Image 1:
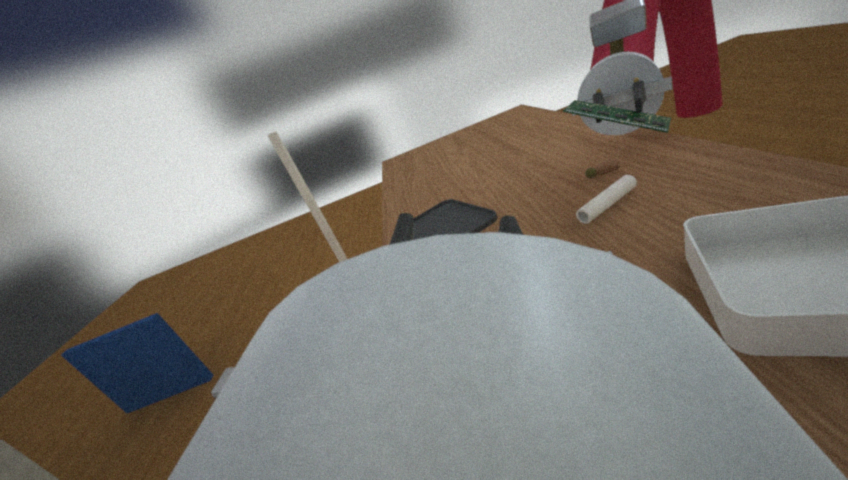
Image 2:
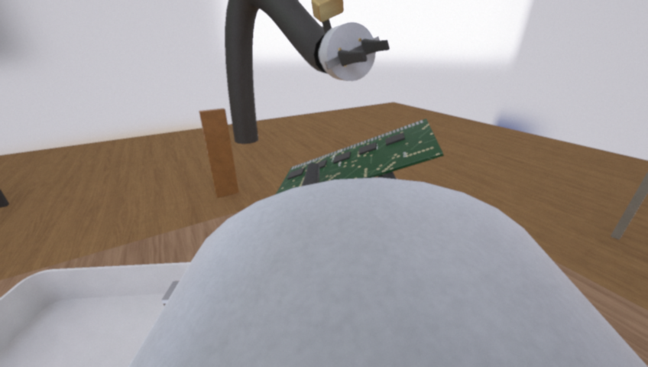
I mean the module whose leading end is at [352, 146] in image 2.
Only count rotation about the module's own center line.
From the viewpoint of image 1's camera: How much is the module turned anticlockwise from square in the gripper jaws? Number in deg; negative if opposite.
-26
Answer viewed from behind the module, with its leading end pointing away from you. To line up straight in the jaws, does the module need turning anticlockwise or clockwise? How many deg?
26 degrees clockwise
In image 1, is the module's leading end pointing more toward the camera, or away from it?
toward
